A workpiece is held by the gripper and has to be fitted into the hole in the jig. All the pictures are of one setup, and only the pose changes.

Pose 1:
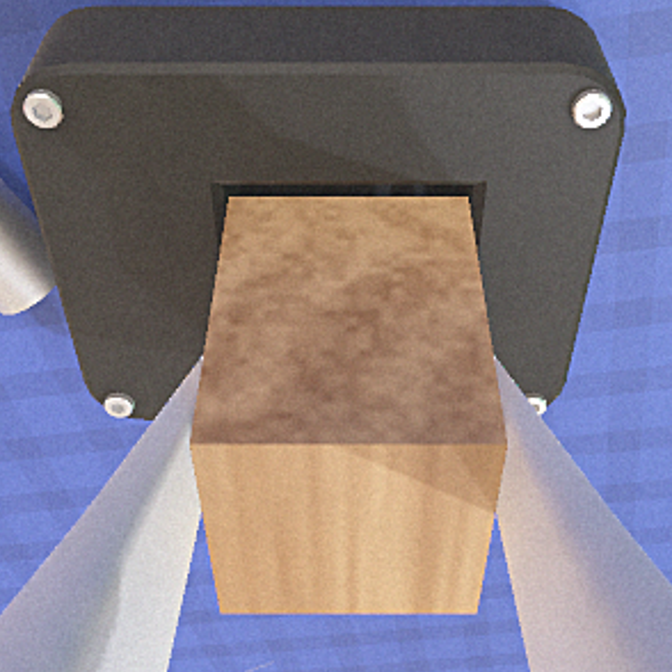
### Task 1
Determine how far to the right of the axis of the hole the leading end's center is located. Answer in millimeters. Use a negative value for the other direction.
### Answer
0.0
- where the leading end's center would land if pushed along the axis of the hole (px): [348, 288]
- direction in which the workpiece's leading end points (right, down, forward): [0.00, -0.70, 0.71]

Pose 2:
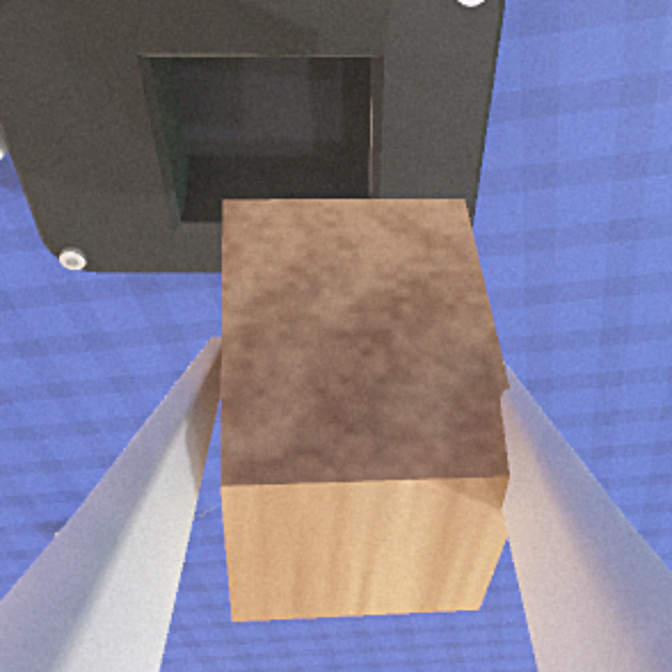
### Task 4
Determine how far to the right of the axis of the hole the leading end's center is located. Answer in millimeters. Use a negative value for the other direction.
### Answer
12.3
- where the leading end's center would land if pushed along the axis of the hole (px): [340, 154]
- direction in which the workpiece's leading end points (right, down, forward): [-0.08, -0.78, 0.63]

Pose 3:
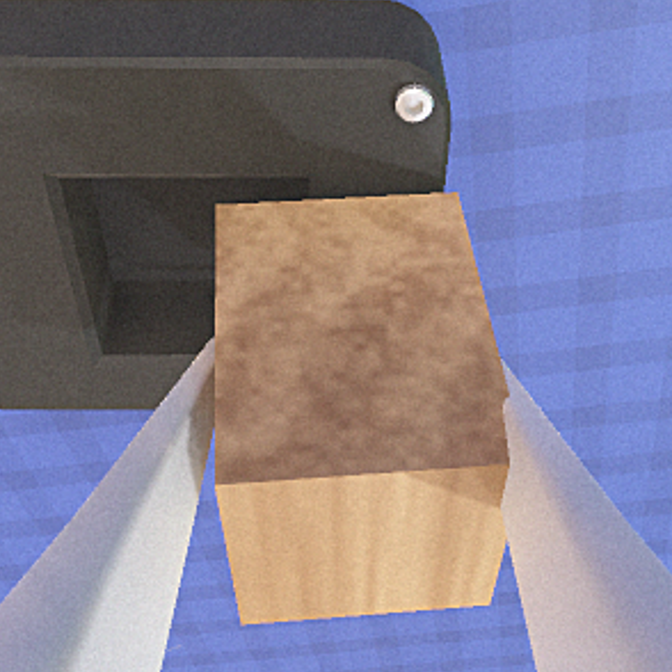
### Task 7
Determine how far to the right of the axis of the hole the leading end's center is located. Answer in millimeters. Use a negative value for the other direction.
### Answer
21.6
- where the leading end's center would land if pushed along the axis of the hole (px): [338, 275]
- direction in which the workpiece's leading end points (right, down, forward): [-0.09, -0.76, 0.64]

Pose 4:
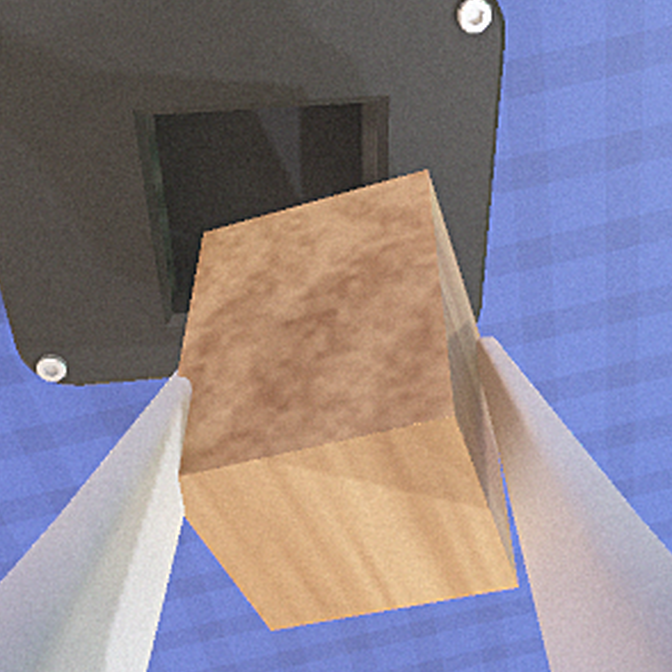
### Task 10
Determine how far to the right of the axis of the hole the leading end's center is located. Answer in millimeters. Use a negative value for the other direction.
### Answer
9.9
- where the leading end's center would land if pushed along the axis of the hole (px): [337, 241]
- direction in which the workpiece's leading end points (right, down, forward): [0.00, -0.70, 0.71]

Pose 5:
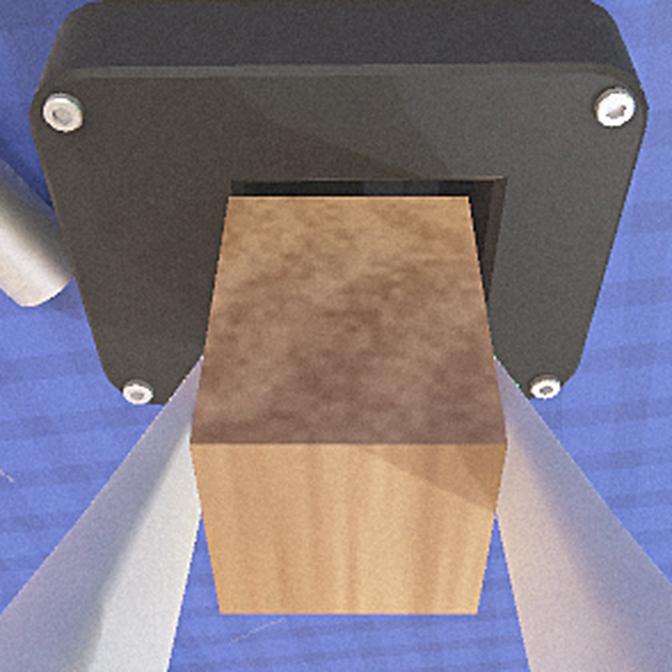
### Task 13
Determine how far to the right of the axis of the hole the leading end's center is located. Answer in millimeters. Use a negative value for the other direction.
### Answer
-2.9
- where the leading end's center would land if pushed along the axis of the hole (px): [348, 281]
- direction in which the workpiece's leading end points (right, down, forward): [0.00, -0.70, 0.71]
